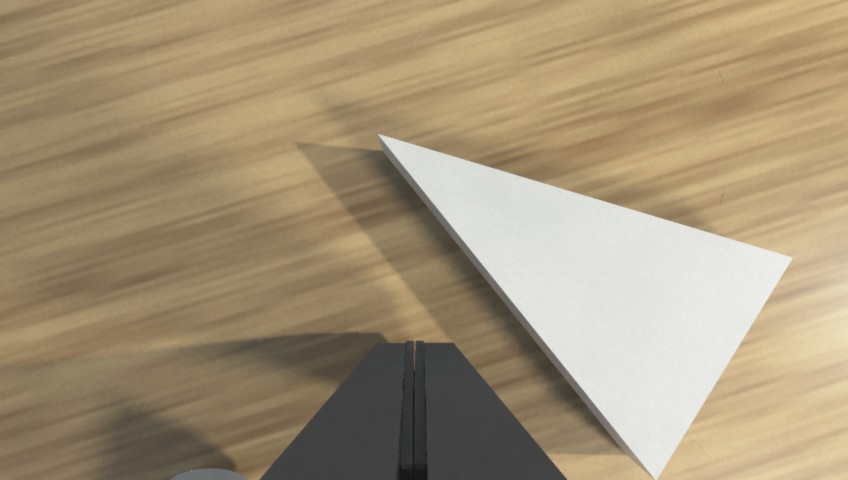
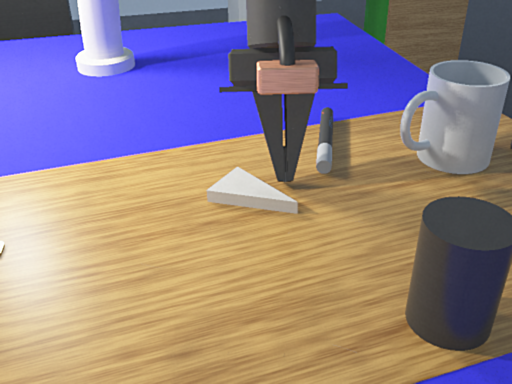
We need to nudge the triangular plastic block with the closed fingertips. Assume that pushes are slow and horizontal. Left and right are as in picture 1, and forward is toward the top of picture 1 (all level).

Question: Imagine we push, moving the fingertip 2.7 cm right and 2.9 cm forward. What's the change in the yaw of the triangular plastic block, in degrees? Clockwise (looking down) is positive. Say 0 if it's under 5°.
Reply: 33
